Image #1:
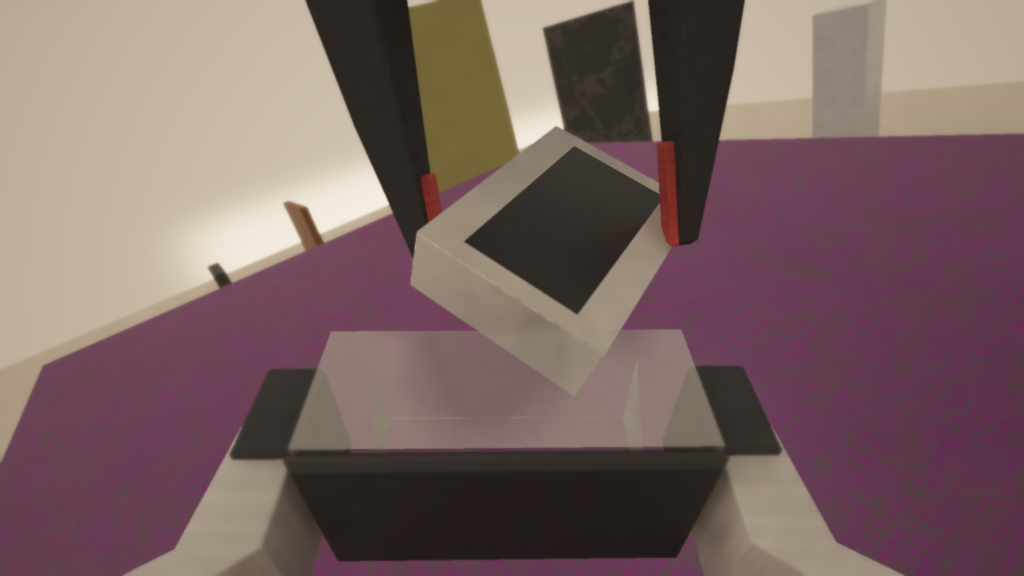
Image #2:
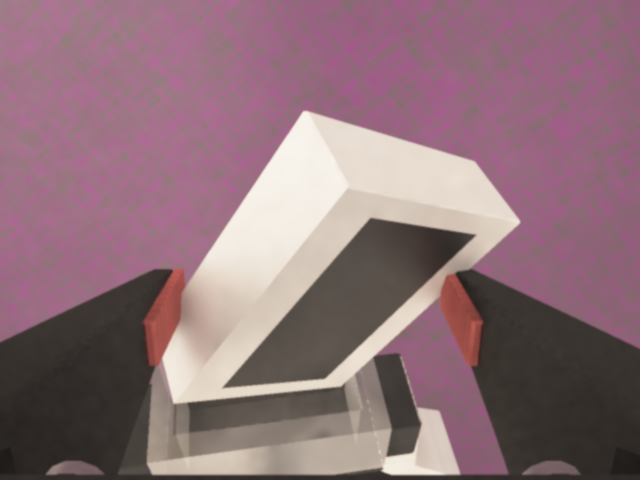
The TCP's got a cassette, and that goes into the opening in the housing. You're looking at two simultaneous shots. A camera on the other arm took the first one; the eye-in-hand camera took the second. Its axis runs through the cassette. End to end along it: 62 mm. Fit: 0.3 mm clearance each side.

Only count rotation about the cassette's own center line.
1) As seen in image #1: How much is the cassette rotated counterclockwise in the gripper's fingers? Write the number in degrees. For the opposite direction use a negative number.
-25
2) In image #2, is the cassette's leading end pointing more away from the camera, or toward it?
away
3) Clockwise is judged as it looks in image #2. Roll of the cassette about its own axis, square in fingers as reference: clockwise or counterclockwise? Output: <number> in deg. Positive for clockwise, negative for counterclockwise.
-25
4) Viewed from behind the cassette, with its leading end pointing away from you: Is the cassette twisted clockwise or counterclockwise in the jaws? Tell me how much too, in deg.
25° counterclockwise
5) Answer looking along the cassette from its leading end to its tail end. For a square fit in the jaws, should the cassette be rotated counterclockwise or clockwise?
counterclockwise
